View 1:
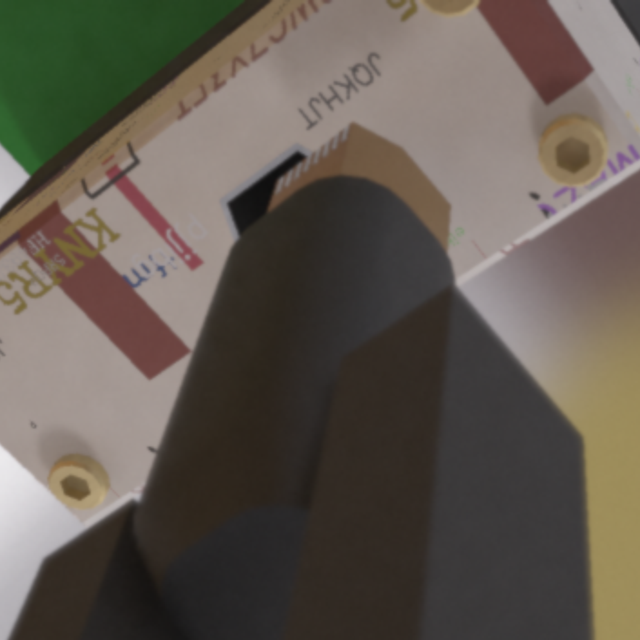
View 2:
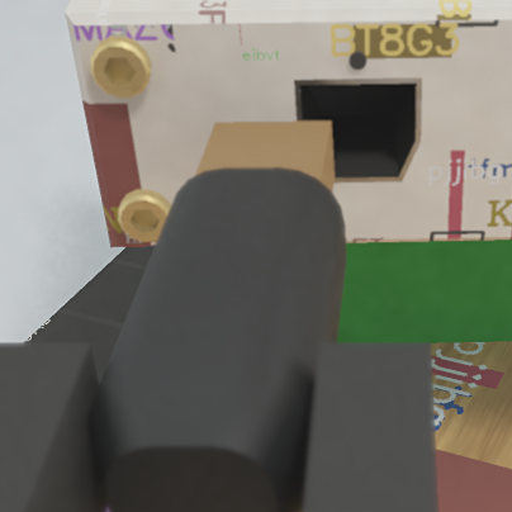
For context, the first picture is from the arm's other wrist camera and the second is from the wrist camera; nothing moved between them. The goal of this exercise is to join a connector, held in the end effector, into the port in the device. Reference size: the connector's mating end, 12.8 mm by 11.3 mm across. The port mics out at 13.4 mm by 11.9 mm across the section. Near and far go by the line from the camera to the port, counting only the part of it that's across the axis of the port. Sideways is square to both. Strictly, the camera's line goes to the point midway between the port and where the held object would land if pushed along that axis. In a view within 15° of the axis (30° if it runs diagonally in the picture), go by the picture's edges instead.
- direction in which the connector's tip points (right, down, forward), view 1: [-0.02, -0.60, 0.80]
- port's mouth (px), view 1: (302, 224)
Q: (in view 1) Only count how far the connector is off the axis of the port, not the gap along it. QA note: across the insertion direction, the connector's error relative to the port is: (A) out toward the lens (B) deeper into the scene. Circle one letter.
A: A
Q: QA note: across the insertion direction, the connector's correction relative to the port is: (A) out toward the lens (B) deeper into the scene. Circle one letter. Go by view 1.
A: B
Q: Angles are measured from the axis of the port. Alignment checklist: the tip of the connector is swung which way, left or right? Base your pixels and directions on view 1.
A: left
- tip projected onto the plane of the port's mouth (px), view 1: (370, 167)
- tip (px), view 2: (277, 168)
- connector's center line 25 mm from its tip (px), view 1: (331, 327)
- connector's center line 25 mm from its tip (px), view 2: (250, 279)
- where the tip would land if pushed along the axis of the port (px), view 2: (280, 138)
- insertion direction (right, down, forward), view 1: [0.07, -0.59, 0.80]
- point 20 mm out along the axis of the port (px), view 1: (254, 317)
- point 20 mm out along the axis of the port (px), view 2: (362, 219)
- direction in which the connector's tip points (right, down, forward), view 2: [0.03, -0.62, 0.78]
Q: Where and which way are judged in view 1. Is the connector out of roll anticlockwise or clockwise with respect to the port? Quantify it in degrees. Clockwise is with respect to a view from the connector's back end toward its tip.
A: 1 deg anticlockwise
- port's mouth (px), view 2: (359, 132)
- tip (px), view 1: (357, 198)
